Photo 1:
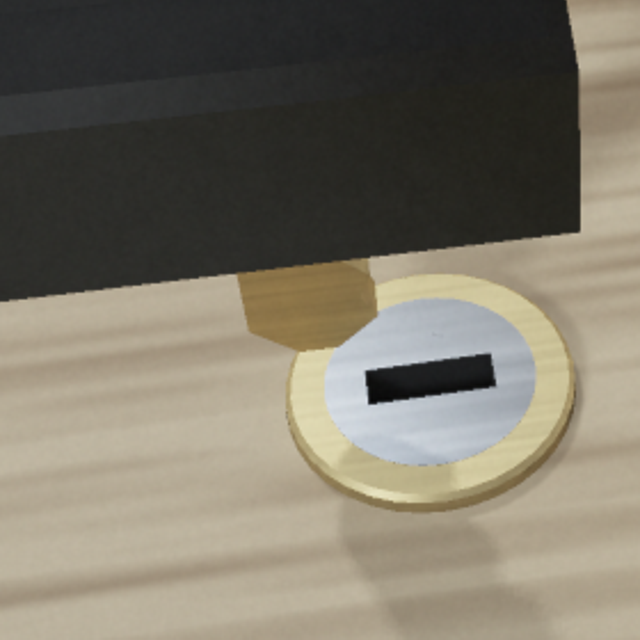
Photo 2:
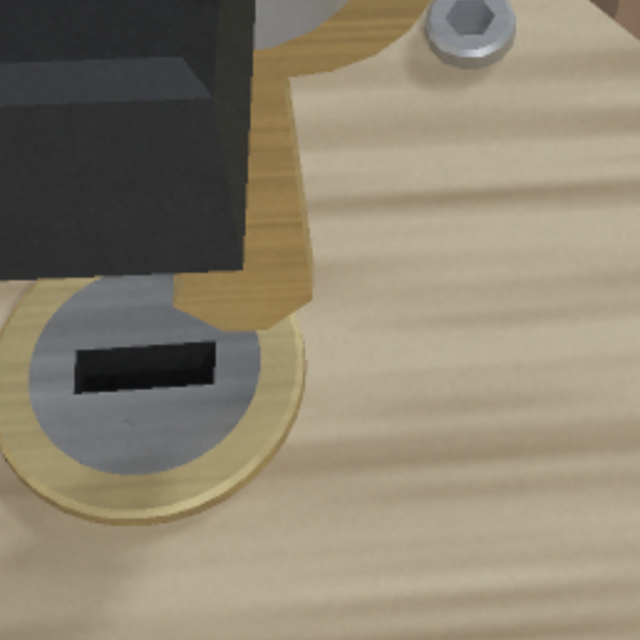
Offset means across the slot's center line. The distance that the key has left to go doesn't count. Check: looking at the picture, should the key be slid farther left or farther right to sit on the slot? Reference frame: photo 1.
Farther right
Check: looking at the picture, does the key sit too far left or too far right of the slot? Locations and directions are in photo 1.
Too far left
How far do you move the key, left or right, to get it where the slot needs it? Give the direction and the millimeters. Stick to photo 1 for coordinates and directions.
7.0 mm right
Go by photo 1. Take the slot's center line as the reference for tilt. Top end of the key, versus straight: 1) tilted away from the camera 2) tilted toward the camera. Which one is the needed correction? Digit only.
1
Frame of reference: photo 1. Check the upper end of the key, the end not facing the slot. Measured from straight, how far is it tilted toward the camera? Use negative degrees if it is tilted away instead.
6°
